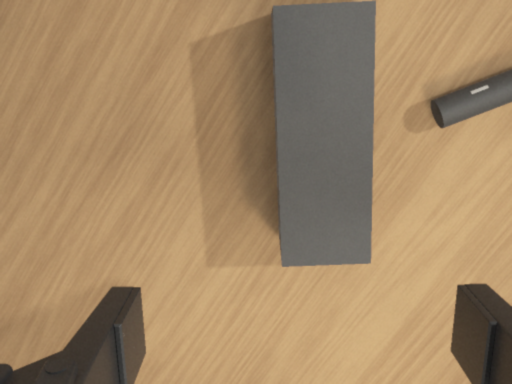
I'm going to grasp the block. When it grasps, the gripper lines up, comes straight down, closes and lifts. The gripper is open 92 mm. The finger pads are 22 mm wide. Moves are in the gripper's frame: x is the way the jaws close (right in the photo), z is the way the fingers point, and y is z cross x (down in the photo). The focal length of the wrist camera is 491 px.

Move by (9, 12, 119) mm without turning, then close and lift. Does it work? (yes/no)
yes

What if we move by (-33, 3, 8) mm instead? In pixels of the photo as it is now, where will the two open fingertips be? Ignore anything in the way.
(46, 314) and (336, 312)
